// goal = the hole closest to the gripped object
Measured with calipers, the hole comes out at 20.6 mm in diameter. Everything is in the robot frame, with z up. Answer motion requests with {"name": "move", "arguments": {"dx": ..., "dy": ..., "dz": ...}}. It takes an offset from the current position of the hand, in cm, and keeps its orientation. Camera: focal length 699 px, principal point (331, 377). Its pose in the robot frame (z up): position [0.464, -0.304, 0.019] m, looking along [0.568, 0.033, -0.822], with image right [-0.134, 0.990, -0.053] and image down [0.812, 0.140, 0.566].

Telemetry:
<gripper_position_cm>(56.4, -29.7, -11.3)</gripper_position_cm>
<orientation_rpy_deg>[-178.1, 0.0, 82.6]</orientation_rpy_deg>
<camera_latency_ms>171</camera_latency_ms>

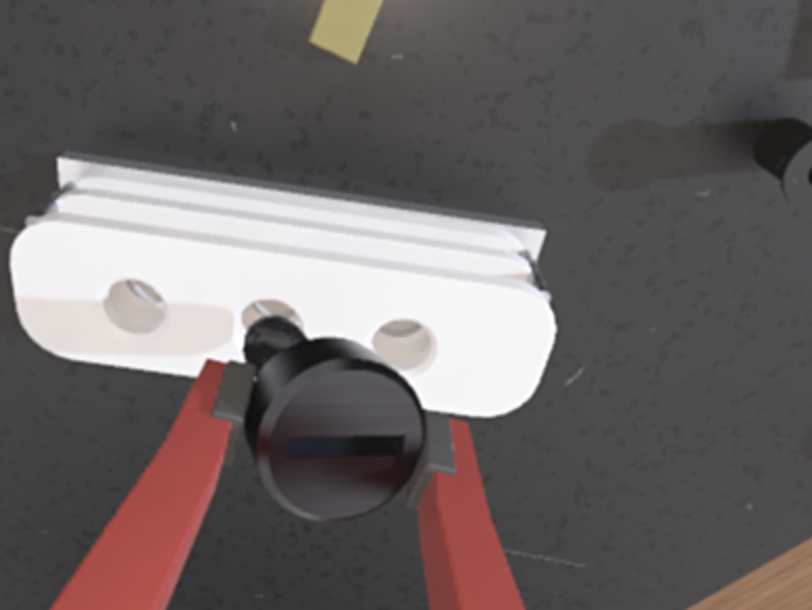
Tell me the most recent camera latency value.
171 ms
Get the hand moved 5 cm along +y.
{"name": "move", "arguments": {"dx": 0.0, "dy": 5.0, "dz": 0.0}}
